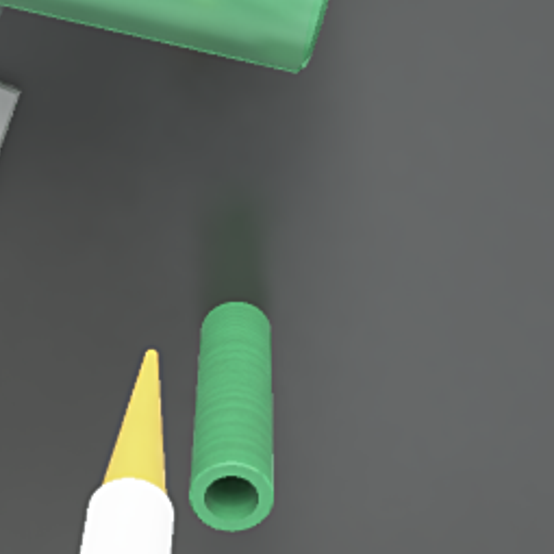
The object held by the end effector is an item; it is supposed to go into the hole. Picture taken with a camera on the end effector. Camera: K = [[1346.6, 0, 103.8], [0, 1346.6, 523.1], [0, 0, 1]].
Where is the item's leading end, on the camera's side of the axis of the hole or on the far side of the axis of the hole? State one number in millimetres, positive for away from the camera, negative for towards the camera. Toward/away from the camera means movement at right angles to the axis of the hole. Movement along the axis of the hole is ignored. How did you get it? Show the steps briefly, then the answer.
Leading end at (151, 355), hole at (231, 498)
Gap along the axis ≈ 16.5 mm
Pushed straight in, it lands at (158, 304)
Its miss has a component of 188.6 px towards the camera
Scale that way ≈ 5.24 px/mm
Offset = 188.6 / 5.24 = 36.0 mm
So: -36.0
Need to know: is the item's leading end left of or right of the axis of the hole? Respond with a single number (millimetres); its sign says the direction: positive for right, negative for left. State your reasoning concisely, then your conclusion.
Leading end at (151, 355), hole at (231, 498)
Gap along the axis ≈ 16.5 mm
Pushed straight in, it lands at (158, 304)
Its miss has a component of 86.4 px left
Scale that way ≈ 6.09 px/mm
Offset = 86.4 / 6.09 = 14.2 mm
So: -14.2
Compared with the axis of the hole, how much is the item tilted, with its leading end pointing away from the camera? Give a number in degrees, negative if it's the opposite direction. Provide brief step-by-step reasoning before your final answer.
If it were straight, the item would be seen about 29° from end-on
It's seen about 29° from end-on
Its tail end leans 29 - 29 = 0°
So: 0
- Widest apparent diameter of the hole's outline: 55 px
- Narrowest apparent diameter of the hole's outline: 45 px
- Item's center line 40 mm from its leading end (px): (131, 511)
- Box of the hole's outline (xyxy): [204, 475, 258, 520]
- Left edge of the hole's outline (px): (204, 496)
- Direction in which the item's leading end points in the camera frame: [0.09, -0.58, 0.81]
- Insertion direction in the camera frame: [0.09, -0.58, 0.81]
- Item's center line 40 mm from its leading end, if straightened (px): (131, 511)
